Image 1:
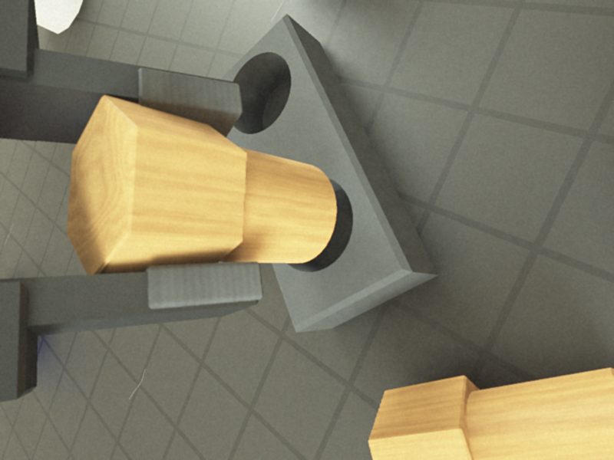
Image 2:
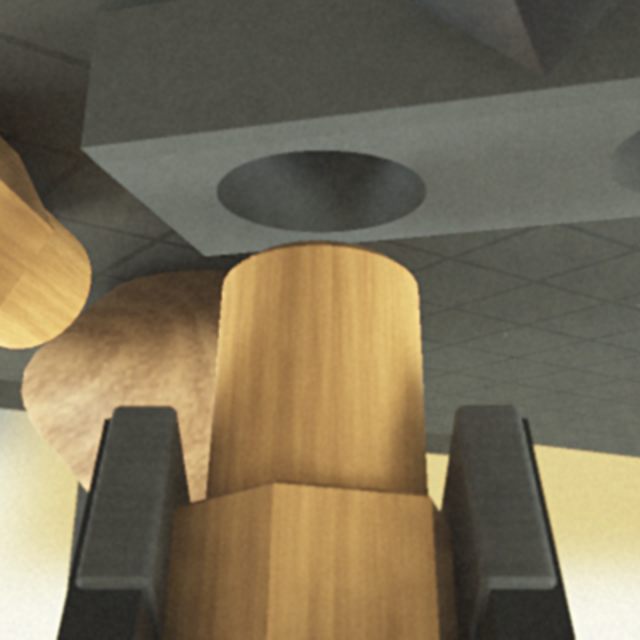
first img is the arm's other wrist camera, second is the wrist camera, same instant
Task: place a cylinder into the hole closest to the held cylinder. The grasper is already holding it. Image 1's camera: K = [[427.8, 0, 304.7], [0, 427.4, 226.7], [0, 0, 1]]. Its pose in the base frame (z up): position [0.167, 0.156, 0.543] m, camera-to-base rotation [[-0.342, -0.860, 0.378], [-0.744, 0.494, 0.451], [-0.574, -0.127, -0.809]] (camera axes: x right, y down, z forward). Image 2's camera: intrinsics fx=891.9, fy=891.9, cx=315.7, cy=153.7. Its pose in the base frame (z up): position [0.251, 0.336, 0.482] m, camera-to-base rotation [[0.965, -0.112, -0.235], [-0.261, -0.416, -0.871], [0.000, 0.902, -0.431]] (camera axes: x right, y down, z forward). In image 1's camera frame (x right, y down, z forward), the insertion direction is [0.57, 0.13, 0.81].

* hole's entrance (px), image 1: [310, 223]
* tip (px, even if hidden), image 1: [303, 214]
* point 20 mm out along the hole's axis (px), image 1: [270, 214]
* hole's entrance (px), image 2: [321, 195]
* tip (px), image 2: [320, 280]
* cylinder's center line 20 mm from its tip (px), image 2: [318, 412]
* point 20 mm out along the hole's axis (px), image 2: [322, 327]
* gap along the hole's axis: 12 mm
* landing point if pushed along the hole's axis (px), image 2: [320, 209]
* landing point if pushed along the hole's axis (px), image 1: [324, 219]
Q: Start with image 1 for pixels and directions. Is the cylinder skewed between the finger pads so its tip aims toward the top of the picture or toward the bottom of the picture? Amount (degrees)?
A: 1° up
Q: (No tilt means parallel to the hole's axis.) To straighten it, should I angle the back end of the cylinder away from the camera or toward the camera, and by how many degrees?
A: Toward the camera, 8 degrees
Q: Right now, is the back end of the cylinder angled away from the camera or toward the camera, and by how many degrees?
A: Away from the camera, 8 degrees
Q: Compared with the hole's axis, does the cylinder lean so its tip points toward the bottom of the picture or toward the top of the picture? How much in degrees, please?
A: 5° up
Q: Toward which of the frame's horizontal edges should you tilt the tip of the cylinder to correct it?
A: Toward the bottom edge
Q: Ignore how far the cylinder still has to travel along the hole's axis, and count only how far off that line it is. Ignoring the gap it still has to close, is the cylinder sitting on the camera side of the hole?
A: Yes
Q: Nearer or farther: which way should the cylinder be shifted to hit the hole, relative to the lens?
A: Farther
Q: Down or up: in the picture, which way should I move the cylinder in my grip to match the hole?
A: down
